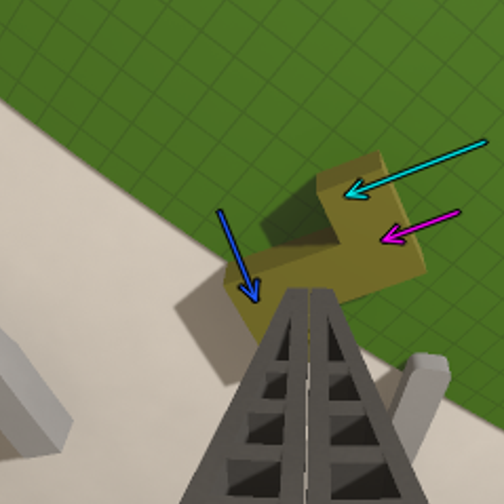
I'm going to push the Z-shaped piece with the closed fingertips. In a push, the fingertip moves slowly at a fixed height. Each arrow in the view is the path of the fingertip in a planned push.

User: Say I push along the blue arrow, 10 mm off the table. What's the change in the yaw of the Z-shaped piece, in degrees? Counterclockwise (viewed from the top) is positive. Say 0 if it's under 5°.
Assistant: 24
